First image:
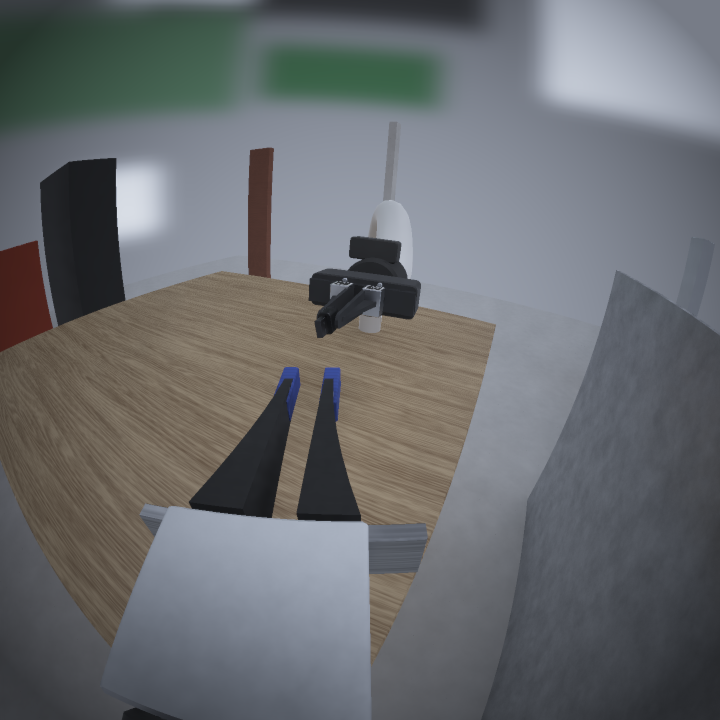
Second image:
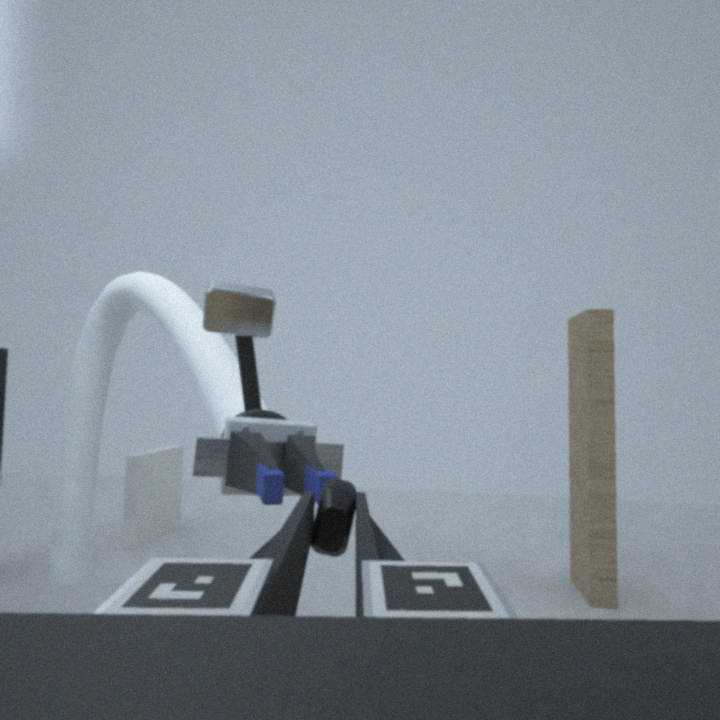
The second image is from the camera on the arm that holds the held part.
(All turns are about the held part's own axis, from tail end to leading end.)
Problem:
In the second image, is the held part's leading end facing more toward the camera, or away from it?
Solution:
Away
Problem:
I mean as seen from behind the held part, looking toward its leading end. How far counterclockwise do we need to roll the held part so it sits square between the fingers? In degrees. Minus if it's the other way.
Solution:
11.9
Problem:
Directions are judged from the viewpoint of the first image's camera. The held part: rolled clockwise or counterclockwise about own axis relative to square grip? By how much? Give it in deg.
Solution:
Counterclockwise, 11.9°
